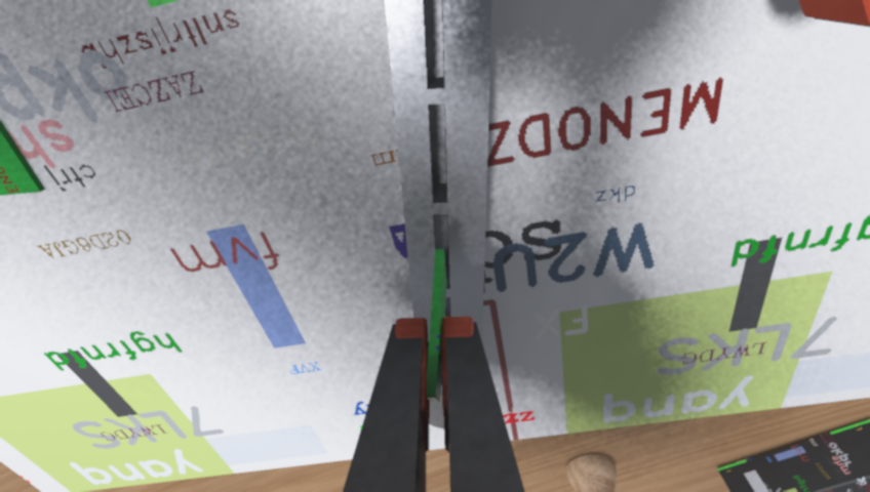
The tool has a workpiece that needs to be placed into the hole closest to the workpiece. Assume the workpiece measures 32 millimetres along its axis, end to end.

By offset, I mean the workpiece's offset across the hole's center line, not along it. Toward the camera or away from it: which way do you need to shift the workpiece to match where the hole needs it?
Away
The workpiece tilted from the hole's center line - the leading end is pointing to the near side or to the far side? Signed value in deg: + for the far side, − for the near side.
-35
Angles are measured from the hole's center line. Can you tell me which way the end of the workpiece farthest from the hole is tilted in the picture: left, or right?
Left
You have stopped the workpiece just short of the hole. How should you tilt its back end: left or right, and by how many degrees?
Right, 5°
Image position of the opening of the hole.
(442, 253)
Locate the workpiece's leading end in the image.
(441, 266)
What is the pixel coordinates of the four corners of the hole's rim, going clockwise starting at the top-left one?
(433, 214), (448, 213), (450, 288), (436, 289)
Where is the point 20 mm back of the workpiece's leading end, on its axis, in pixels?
(436, 346)
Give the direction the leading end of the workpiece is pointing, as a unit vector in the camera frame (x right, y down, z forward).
[0.06, -0.92, 0.38]
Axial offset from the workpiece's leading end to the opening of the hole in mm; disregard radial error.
14 mm
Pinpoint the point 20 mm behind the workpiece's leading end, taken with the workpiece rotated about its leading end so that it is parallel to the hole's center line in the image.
(442, 321)
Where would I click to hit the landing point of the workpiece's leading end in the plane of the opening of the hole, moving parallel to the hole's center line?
(440, 237)
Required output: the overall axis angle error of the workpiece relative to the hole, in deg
35 degrees
